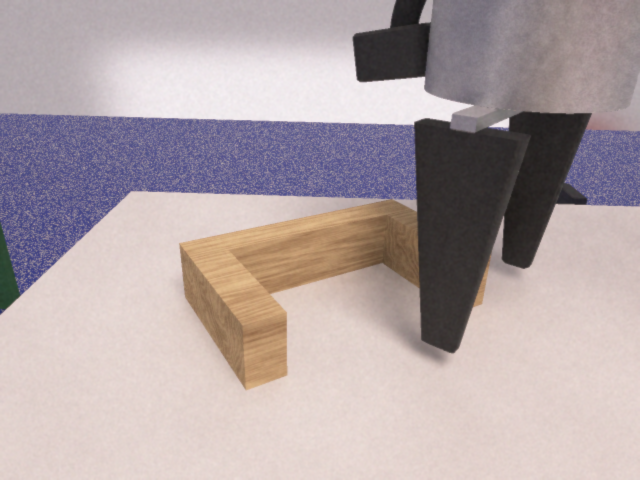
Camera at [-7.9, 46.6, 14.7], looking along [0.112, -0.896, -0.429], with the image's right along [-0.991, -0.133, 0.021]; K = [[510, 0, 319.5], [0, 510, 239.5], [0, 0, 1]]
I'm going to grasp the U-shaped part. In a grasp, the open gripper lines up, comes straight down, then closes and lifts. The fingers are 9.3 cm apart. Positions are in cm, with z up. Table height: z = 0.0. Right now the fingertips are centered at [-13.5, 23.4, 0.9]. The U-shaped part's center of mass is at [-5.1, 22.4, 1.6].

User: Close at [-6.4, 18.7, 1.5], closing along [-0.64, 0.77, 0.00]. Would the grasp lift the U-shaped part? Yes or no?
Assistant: Yes

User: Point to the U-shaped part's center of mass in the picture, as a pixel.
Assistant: [323, 264]
